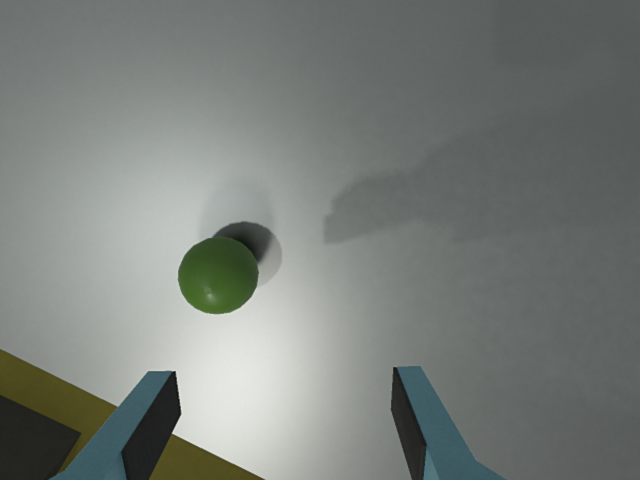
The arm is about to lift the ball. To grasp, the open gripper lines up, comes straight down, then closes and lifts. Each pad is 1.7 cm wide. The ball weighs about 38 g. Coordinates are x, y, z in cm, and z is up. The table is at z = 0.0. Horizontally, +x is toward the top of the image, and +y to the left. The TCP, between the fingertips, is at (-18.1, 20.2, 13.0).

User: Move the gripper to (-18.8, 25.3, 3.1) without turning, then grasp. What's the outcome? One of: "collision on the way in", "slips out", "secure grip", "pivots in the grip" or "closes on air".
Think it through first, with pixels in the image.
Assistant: Open fingertips: (161, 291) and (275, 290)
Their height above the table: 3.1 cm
Way in: clear.
The fingers overlap it by 1.9 cm from their tips.
Width at the pads: 4.7 cm
Once gripped, the pads press on it about 15° from head-on.
Weight: about 38 g
Center of mass: (219, 275), 0.9 cm horizontally from the middle of where it's gripped
The pads can hold that.
Answer: secure grip
